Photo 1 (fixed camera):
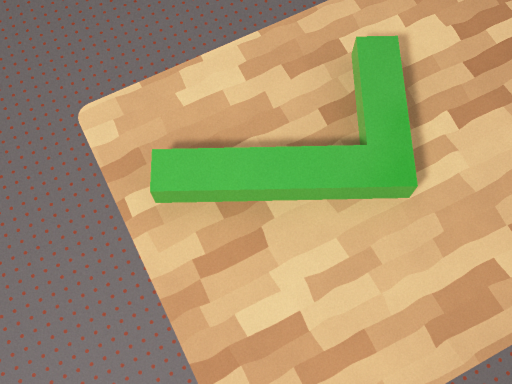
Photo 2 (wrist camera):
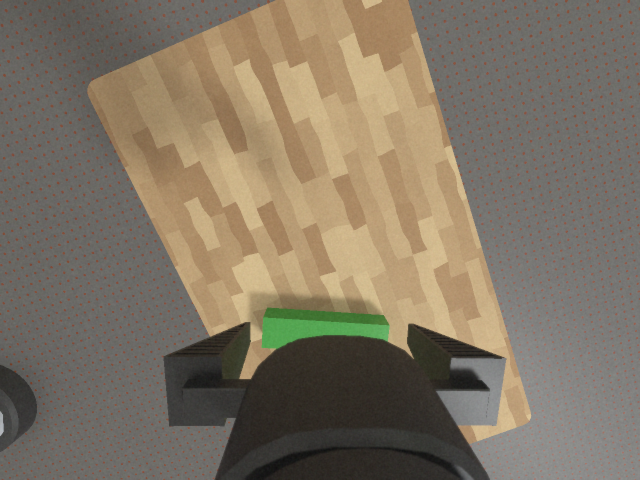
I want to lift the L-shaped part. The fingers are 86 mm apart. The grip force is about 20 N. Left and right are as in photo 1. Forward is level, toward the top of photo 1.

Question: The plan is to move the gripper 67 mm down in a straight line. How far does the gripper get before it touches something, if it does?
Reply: All the way
